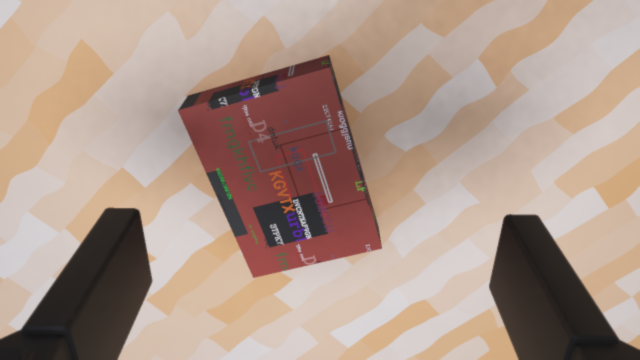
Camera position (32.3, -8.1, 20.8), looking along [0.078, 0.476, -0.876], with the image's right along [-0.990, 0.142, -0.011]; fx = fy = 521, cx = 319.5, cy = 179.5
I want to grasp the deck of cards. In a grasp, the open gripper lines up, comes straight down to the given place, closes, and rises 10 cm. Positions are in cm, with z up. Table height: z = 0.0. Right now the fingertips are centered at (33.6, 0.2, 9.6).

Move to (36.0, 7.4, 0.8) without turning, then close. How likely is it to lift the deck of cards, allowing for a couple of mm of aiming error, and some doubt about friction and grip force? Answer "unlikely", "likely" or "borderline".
unlikely

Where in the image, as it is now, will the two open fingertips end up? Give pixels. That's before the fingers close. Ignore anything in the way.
(199, 265) and (390, 268)

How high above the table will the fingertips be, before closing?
0.8 cm

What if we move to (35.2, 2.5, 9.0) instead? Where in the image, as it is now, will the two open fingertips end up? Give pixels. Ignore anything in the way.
(122, 302) and (432, 308)
